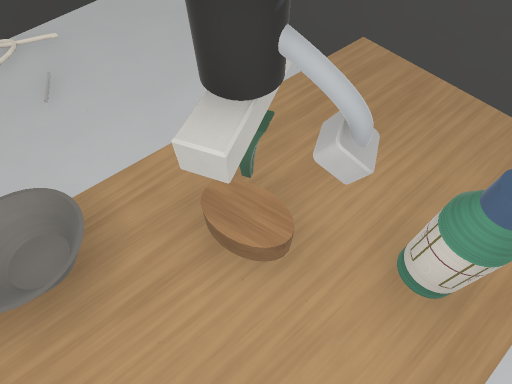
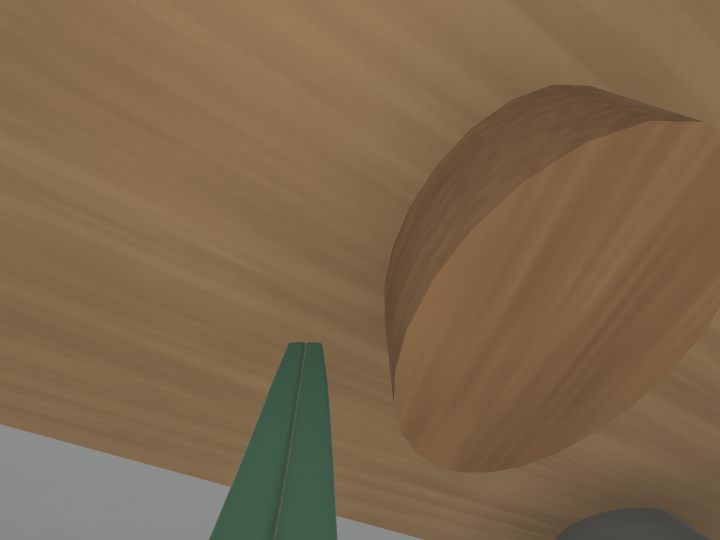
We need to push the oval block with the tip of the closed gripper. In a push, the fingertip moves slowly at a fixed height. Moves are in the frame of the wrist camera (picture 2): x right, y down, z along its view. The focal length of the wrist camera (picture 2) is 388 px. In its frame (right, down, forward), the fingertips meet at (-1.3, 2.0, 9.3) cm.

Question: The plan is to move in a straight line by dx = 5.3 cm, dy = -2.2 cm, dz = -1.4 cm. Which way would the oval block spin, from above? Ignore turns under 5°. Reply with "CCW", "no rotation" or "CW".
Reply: CW
